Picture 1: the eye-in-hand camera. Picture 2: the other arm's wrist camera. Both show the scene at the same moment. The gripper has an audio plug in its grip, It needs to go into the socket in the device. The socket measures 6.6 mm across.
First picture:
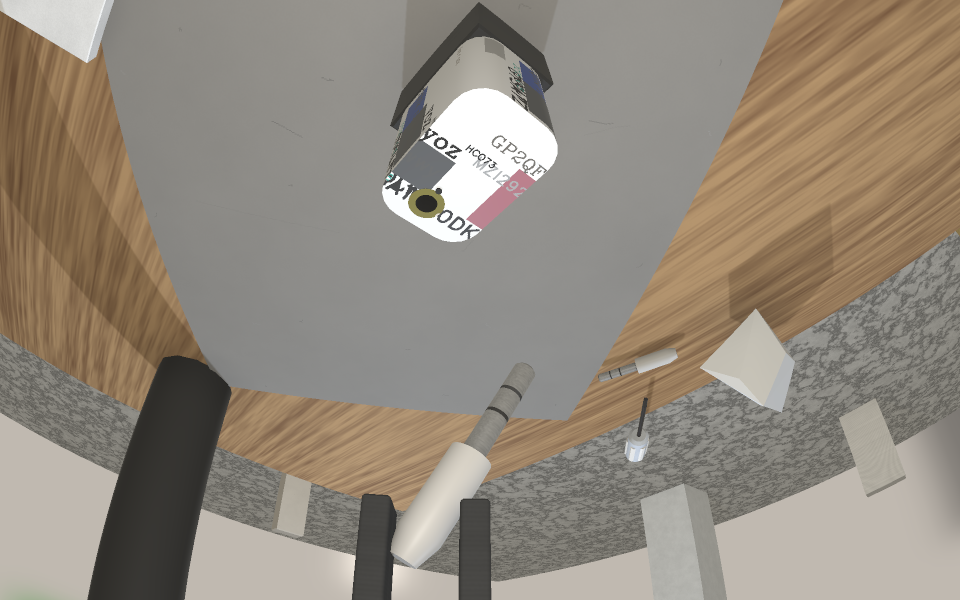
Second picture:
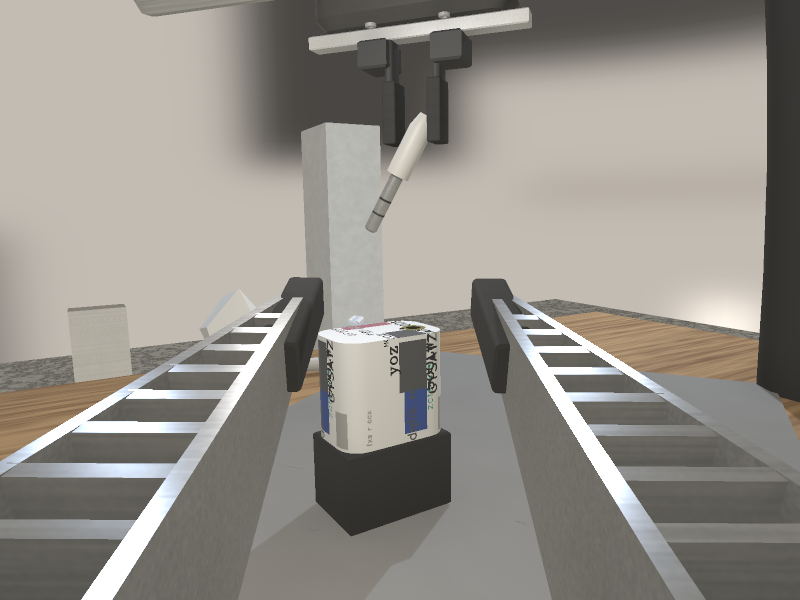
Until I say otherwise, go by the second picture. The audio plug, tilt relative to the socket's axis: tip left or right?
Left
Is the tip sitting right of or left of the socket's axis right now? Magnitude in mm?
Left, 19.5 mm
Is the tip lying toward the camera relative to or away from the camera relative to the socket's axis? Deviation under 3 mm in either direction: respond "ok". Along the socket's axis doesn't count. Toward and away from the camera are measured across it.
Away
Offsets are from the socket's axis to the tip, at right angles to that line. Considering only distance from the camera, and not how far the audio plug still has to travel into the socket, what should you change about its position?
Move it closer to the camera
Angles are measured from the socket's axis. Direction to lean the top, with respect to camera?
Away from the camera.
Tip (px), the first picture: (526,368)
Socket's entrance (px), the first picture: (426,203)
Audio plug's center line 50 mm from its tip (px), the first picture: (426,523)
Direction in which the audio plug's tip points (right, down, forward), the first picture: [0.49, -0.64, 0.59]
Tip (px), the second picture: (369,230)
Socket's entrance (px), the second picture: (413,327)
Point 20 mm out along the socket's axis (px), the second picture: (412,283)
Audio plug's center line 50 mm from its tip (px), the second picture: (417,136)
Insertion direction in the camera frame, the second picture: [0.02, 0.99, 0.15]
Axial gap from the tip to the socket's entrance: 42.8 mm
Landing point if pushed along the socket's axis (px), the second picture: (371,316)
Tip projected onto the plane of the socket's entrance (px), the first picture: (518,260)
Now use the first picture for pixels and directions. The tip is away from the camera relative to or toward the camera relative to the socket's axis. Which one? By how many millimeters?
Away, 22.9 mm
